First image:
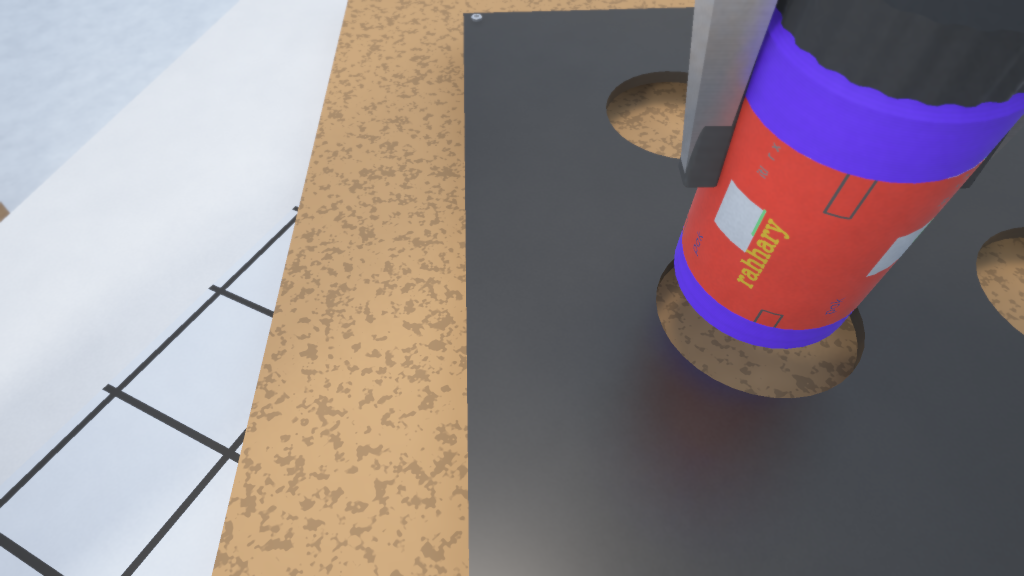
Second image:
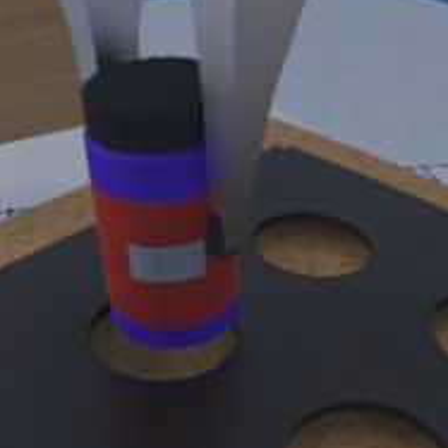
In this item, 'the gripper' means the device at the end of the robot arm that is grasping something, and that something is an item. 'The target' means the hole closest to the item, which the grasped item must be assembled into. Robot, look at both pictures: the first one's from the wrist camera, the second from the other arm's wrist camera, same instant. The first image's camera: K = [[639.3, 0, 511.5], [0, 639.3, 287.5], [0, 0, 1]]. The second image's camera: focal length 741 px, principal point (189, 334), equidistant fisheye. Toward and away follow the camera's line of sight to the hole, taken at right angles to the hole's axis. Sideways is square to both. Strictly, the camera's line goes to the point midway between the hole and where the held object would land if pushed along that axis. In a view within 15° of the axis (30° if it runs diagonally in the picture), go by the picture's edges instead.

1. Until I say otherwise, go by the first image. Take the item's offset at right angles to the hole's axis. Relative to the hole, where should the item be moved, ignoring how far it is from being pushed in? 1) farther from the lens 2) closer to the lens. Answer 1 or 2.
2
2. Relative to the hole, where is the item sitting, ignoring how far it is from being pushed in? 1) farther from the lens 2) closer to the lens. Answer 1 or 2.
1
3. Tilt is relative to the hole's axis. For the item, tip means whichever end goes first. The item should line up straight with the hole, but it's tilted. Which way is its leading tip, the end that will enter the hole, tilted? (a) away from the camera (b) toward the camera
a
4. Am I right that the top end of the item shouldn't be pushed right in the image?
Yes
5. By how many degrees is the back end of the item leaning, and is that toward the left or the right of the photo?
3.8°, toward the right.
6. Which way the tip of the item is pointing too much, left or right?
It points too much to the left.
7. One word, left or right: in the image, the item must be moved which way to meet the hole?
right
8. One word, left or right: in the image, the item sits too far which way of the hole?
left
